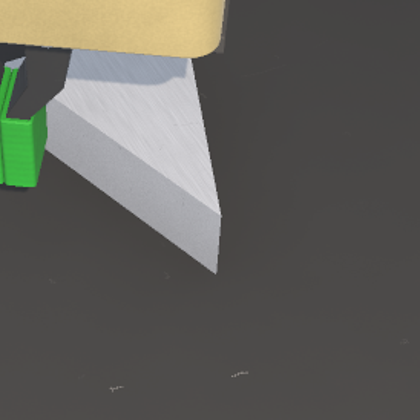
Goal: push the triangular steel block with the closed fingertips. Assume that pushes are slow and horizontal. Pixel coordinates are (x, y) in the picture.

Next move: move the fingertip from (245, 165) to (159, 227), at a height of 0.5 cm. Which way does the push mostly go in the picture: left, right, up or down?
left

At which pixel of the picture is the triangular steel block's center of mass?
(133, 120)

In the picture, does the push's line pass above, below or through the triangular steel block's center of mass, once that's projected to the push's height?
Below it

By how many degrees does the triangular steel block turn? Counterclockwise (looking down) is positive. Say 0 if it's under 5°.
-31
